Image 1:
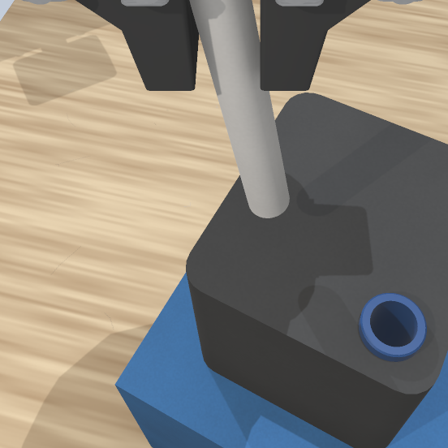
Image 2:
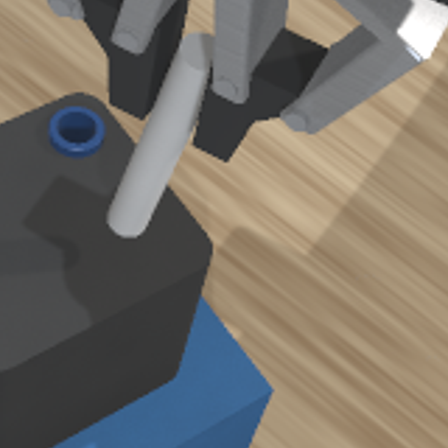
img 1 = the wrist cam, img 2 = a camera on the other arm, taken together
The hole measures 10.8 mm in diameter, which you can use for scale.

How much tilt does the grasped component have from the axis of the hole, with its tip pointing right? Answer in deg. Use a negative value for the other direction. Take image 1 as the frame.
8

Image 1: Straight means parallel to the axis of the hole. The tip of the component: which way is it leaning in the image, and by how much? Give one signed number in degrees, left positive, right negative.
-8°

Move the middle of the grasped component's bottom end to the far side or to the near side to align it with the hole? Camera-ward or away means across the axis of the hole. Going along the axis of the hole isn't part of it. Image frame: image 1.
Near side

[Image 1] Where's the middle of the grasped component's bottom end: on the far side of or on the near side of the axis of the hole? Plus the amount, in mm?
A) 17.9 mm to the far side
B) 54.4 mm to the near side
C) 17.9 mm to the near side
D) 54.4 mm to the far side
A

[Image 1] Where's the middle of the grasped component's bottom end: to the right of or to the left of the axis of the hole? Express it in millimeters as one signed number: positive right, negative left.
-33.9
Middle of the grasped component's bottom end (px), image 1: (268, 199)
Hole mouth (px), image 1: (393, 323)
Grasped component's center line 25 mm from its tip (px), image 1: (254, 137)
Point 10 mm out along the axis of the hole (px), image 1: (401, 306)
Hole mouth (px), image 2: (76, 127)
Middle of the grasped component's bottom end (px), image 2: (127, 219)
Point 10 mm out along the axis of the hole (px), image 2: (79, 103)
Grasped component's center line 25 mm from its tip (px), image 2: (151, 165)
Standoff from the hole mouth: 11.2 mm
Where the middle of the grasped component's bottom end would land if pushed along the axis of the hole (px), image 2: (122, 244)
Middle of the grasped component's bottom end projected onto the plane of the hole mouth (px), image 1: (268, 223)

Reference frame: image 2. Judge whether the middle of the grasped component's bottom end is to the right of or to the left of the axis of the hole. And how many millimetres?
16.0 mm right
